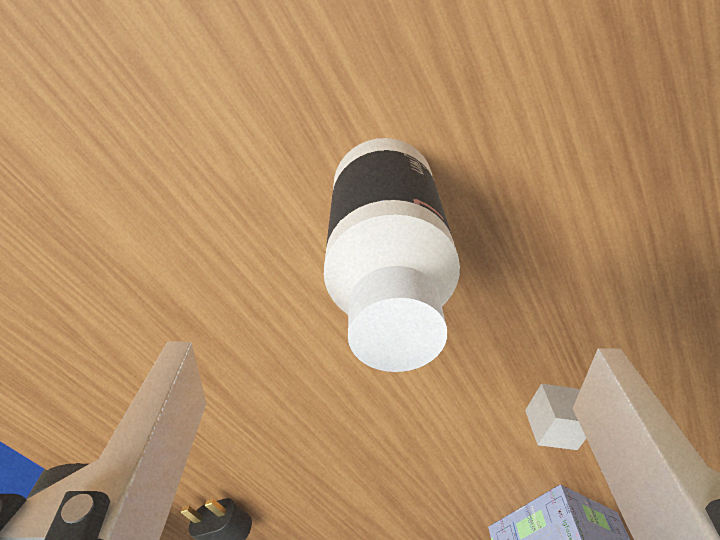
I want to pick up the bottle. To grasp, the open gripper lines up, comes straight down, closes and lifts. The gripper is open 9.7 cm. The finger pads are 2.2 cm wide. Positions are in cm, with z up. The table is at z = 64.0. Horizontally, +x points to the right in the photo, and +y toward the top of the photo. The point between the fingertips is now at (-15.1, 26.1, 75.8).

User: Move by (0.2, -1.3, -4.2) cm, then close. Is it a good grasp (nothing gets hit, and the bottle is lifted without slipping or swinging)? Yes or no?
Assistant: Yes

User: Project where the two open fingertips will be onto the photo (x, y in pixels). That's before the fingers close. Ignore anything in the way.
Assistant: (246, 308) and (530, 313)

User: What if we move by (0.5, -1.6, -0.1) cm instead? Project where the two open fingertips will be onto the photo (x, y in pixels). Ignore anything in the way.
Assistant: (230, 411) and (586, 416)

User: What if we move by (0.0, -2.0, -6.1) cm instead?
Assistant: (254, 291) and (507, 295)

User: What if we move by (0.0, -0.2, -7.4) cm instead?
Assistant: (255, 234) and (507, 238)

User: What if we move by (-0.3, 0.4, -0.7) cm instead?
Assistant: (191, 343) and (564, 349)

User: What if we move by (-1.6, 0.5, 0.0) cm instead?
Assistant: (127, 359) and (523, 365)

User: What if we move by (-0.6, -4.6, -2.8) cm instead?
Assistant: (230, 405) and (502, 409)

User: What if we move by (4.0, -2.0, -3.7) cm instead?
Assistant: (358, 334) and (642, 339)
